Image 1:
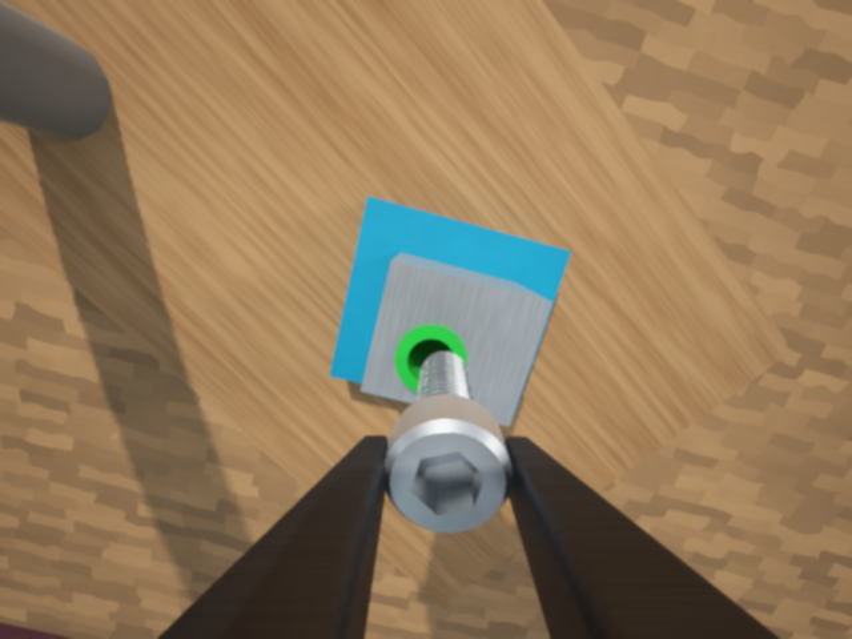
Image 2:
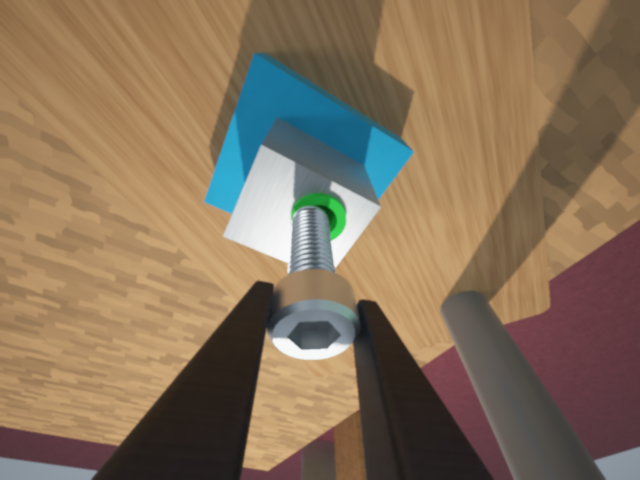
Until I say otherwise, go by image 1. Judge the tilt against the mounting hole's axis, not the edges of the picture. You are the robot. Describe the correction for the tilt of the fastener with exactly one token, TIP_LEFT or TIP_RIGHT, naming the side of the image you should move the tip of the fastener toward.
TIP_LEFT
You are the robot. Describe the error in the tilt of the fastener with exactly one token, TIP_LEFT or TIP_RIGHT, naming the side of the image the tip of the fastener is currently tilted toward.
TIP_RIGHT
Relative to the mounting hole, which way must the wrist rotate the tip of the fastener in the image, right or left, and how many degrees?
Left, 2 degrees
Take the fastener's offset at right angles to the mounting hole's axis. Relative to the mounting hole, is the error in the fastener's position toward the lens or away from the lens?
Away from the lens
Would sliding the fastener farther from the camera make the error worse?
Yes
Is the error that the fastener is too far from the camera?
Yes
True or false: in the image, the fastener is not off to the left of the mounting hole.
True
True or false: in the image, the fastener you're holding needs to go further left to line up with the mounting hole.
True
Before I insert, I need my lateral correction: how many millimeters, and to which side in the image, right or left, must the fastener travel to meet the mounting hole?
5.0 mm, left
